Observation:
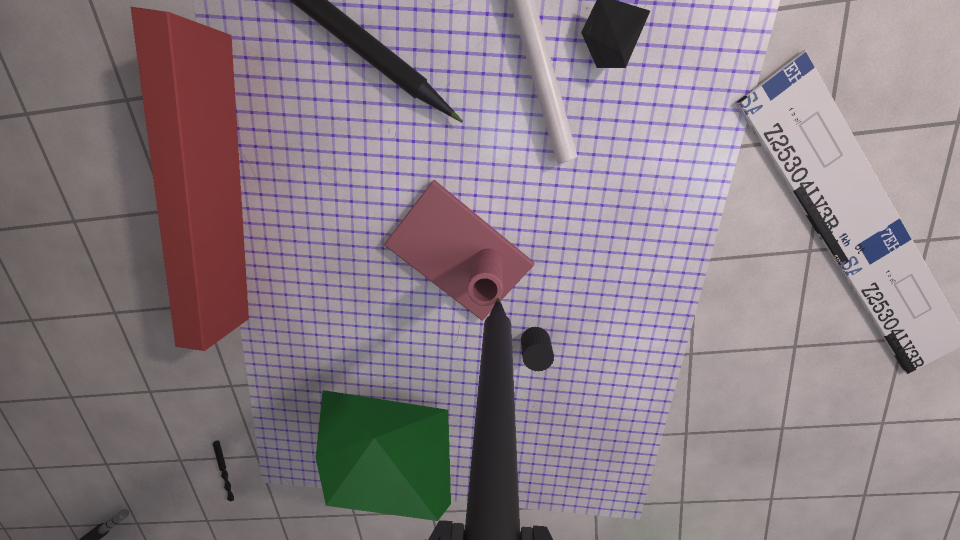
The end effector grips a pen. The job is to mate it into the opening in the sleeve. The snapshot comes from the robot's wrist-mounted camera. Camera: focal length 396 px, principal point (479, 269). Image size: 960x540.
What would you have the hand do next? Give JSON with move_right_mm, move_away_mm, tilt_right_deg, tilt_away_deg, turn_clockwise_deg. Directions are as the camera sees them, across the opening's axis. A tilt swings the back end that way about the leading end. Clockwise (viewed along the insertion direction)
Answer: {"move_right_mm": -6.2, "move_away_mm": -3.8, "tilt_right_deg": 0, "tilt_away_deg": -1, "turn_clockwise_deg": 0}
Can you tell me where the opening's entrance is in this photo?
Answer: (485, 290)
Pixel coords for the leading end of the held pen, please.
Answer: (498, 299)
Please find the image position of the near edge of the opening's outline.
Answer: (485, 278)
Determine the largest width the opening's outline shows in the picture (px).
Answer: 25 px
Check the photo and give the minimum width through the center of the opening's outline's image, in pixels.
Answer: 23 px
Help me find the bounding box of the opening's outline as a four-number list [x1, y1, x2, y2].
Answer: [472, 278, 497, 301]
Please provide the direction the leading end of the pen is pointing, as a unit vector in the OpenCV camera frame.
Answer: [0.05, -0.34, 0.94]
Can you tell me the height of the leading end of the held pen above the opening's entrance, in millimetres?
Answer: 0 mm
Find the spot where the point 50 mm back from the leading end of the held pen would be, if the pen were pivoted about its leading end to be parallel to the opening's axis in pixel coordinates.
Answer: (496, 358)
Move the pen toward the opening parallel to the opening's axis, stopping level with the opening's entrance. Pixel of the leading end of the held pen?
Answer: (498, 298)
